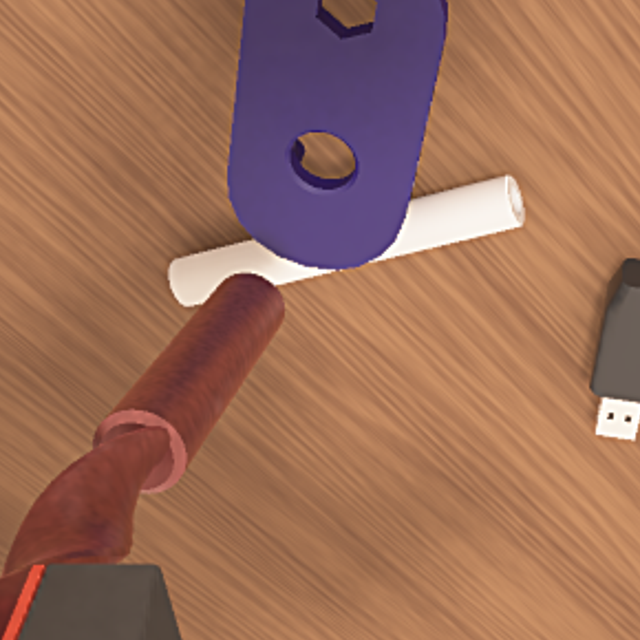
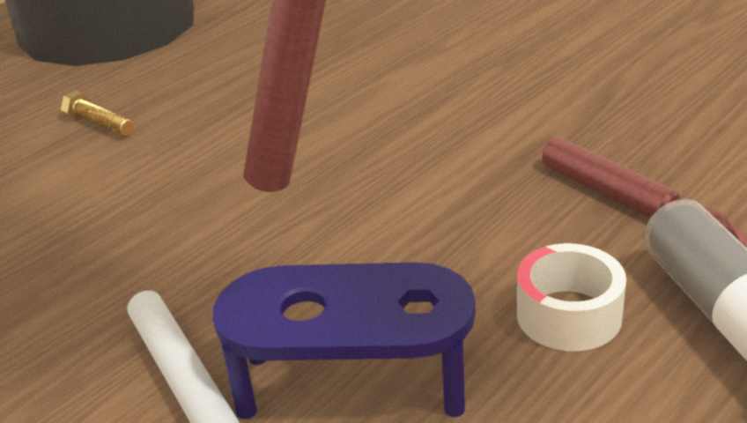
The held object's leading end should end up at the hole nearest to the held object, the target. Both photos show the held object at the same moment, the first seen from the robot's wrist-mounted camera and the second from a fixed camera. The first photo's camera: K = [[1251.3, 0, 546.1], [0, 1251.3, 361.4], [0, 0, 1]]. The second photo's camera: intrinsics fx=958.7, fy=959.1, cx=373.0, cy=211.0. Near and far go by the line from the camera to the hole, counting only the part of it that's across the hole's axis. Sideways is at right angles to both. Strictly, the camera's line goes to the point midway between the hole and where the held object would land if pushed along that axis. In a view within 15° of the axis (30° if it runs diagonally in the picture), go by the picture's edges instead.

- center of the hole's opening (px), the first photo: [321, 163]
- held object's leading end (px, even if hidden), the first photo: [251, 304]
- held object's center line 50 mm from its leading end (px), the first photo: [124, 472]
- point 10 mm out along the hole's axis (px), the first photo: [307, 197]
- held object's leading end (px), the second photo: [266, 181]
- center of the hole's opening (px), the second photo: [302, 303]
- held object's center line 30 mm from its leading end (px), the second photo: [289, 55]
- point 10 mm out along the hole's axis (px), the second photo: [297, 269]
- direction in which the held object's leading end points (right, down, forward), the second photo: [-0.21, 0.82, 0.53]
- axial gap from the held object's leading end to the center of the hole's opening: 32.5 mm
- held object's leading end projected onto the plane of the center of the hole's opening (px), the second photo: [284, 297]
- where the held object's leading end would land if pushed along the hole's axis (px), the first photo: [303, 182]
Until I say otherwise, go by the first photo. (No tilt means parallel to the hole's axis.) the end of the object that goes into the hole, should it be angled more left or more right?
left
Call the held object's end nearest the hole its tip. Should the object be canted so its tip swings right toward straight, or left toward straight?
Left
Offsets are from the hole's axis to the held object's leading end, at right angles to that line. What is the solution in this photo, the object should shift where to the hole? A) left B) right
B
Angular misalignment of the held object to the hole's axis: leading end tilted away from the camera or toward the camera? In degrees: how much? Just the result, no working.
away, 16 degrees
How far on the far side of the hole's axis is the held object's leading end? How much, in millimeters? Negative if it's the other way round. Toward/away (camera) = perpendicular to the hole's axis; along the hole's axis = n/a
4.8
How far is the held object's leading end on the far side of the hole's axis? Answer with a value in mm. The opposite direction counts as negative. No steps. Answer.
4.8
